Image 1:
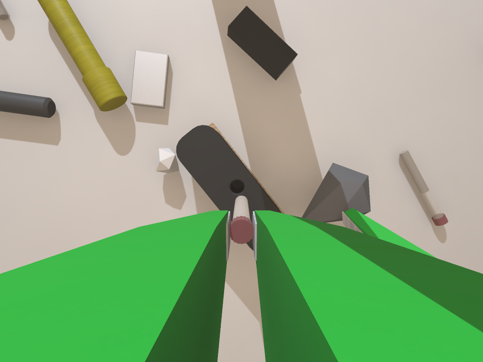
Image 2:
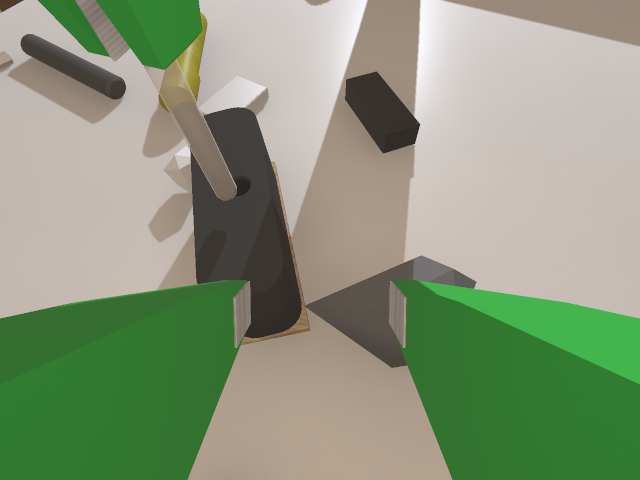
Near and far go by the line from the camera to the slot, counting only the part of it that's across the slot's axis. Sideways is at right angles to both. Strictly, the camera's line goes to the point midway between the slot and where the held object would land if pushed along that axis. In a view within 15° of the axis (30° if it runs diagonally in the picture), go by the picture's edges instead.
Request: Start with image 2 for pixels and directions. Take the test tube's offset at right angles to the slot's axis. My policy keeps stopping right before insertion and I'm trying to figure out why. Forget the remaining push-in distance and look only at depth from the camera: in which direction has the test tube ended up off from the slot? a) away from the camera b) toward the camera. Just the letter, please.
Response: b
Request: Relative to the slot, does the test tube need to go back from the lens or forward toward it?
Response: Back from the lens, 8 mm.
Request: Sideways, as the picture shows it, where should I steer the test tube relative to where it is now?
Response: Further right
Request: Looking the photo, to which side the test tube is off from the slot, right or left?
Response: Left
